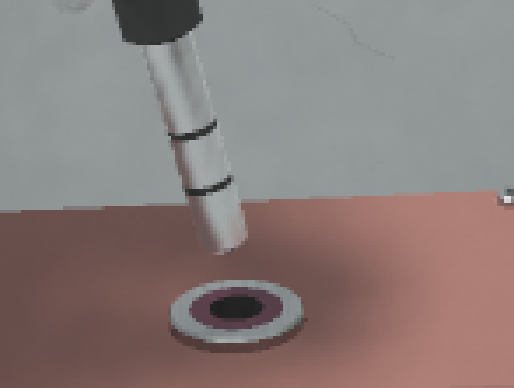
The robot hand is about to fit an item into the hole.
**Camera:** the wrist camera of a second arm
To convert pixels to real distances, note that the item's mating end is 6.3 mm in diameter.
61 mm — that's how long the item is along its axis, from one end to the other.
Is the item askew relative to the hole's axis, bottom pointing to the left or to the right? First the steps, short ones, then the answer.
Bottom at (226, 245)
30 mm back along its center line: (162, 27)
If it were straight, that would be at (213, 17)
The difference has a component of 50.8 px to the left
At about 8.37 px/mm, that's 50.8 / 8.37 = 6.1 mm
Its top leans asin(6.1 / 30) = 12° that way, so its bottom points to the right
Answer: right
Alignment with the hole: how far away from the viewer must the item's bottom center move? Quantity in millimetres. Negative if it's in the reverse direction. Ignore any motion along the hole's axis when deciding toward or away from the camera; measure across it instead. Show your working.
Bottom at (226, 245), hole at (236, 308)
Gap along the axis ≈ 7.4 mm
Pushed straight in, it lands at (229, 297)
Its miss has a component of 10.6 px away from the viewer
Scale that way ≈ 3.42 px/mm
Offset = 10.6 / 3.42 = 3.1 mm
Answer: -3.1
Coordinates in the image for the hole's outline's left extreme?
(208, 309)
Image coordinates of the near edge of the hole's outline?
(237, 320)
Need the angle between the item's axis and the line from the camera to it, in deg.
64
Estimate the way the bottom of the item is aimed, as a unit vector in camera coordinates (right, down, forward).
[0.21, 0.80, 0.56]
